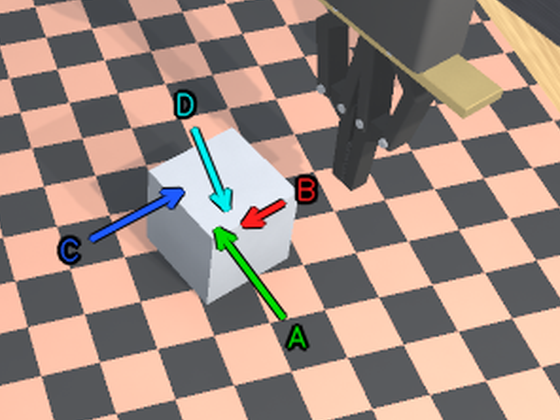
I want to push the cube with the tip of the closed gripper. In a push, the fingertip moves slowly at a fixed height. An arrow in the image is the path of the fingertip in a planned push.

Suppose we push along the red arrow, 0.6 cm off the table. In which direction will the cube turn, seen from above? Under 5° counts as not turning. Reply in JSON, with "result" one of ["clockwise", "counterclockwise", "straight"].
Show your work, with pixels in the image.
The push goes from (282, 203) to (244, 224).
In the image, it goes mostly left.
The center of mass is at (219, 215). Projected to the push's height, it's at (217, 240).
The push's line passes through the center of mass.
Pushing left, through the center of mass, slides it with almost no turn.
Answer: {"result": "straight"}
